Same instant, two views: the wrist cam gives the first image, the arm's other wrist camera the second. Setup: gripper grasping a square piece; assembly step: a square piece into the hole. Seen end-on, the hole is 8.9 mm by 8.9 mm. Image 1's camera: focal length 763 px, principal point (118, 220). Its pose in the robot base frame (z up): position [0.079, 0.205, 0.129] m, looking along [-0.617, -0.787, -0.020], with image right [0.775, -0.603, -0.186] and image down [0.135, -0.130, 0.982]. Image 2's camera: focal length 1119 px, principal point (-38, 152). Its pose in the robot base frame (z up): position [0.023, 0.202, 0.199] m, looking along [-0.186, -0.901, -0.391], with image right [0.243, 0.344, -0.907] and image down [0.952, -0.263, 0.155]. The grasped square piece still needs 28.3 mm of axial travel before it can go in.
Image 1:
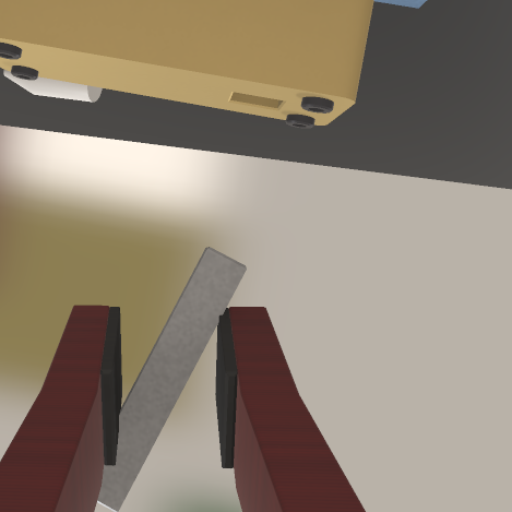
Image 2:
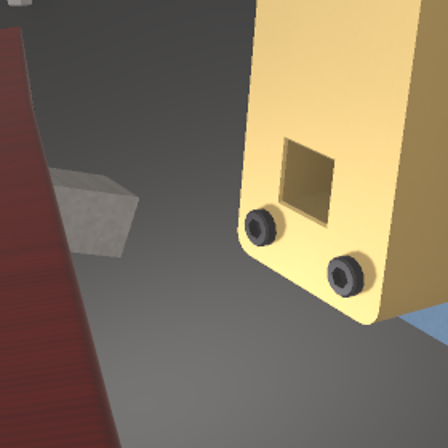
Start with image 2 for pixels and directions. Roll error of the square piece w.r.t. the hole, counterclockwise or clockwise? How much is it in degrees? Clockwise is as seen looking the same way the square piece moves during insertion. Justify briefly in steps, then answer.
Across its tip, its midline runs from (107, 242) to (124, 190)
Matched to the hole, that would run from (107, 242) to (124, 190)
So it's rolled about 0°
Answer: 0°
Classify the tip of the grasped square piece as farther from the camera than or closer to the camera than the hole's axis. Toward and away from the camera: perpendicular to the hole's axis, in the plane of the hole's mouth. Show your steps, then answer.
Image 2: tip at (115, 216), hole at (305, 181)
Image 1: tip at (226, 255), hole at (256, 101)
Let g be the gap along the axis, d the offset away from image 2's camera, and s the offset downward in image 2
s ≈ -0.7 mm
In image 2 it looks 22.7 mm out along the axis: 0.77 g + 0.64 d = 22.7
In image 1 it looks 28.0 mm out along the axis: 0.98 g + 0.18 d - 0.08 s = 28.0
Solving: g = 28.2 mm, d = 1.5 mm
Answer: Farther
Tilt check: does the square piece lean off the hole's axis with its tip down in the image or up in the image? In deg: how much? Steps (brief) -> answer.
Tip at (115, 216)
10 mm back along its center line: (47, 207)
If it were straight, that would be at (44, 231)
The difference has a component of 22.5 px up in the image
At about 8.43 px/mm, that's 22.5 / 8.43 = 2.7 mm
Its back end leans asin(2.7 / 10) = 16° that way, so its tip points down in the image
Answer: Down, 16°
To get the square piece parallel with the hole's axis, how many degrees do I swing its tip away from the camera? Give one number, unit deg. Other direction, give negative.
-7
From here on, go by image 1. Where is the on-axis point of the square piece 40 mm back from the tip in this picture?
(124, 450)
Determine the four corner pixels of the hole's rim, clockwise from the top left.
(233, 92), (284, 101), (277, 110), (229, 102)
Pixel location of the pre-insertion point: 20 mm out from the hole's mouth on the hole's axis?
(235, 210)
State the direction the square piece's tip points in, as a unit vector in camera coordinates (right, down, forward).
[0.47, -0.88, -0.02]
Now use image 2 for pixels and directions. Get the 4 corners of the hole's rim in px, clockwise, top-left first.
(285, 140), (332, 161), (325, 225), (280, 201)
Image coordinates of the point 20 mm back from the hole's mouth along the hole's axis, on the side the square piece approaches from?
(178, 208)
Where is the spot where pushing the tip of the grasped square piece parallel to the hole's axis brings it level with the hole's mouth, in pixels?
(297, 178)
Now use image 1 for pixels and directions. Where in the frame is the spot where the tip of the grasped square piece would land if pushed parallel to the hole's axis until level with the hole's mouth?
(255, 103)
